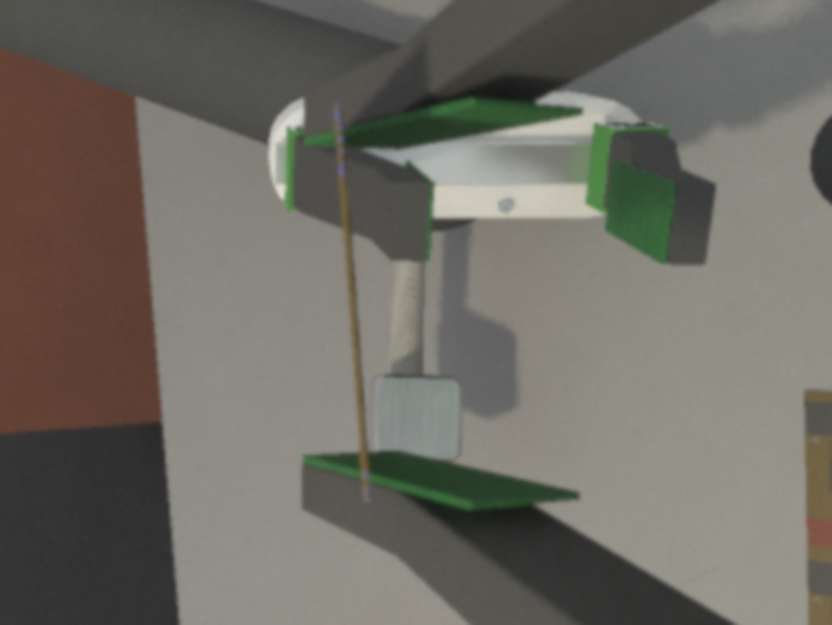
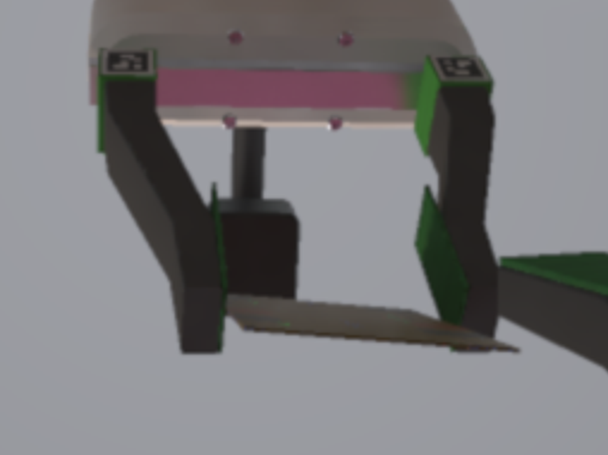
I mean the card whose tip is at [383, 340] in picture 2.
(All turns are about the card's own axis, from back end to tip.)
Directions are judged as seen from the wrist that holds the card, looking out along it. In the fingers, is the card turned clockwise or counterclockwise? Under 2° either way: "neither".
Counterclockwise
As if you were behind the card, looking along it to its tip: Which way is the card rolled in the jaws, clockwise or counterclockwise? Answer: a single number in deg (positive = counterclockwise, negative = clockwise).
5
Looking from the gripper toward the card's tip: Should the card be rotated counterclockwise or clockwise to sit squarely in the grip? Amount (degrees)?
5° clockwise
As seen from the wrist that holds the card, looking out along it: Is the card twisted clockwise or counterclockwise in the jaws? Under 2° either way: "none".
Counterclockwise
